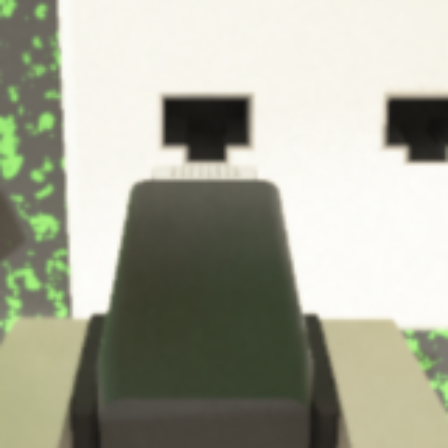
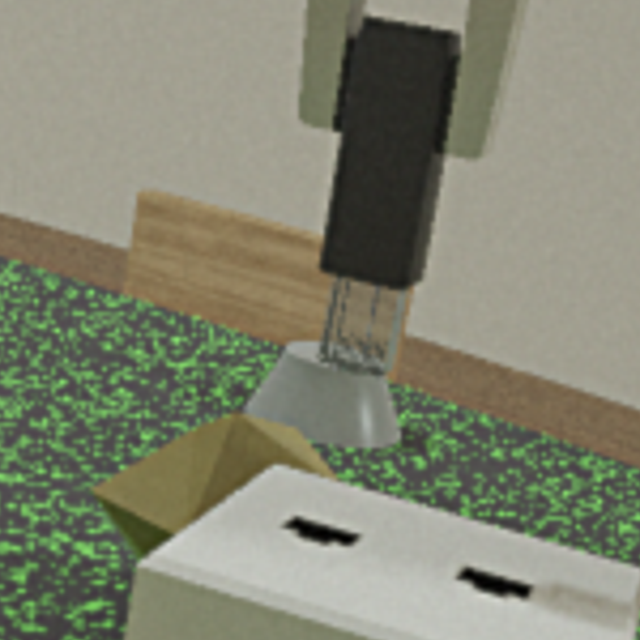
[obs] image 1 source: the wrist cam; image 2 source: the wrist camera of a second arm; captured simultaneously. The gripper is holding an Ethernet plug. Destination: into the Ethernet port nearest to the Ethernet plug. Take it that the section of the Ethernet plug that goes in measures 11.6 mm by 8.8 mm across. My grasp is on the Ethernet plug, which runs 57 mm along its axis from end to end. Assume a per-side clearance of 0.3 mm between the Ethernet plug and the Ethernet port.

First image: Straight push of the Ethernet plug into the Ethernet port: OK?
Yes. It's lined up and straight, so guide it straight in.
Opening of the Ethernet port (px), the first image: (206,121)
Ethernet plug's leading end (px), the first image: (205,191)
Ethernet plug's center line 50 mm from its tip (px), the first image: (204,428)
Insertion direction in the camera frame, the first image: [0.00, -0.35, 0.94]
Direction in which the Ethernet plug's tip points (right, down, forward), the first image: [0.00, -0.35, 0.94]
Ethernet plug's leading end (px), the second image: (354,365)
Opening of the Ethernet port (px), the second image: (322,531)
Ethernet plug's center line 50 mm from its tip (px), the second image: (407,64)
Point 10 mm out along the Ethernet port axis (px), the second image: (333,476)
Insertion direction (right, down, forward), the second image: [-0.12, 0.94, 0.33]
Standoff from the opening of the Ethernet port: 2.94 cm
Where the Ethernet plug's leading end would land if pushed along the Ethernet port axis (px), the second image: (321,531)
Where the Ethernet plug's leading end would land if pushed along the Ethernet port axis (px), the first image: (205,120)
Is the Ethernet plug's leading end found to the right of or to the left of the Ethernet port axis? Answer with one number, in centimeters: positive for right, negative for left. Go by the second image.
-0.01
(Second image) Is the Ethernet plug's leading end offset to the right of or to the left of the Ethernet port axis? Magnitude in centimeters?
Left, 0.01 cm
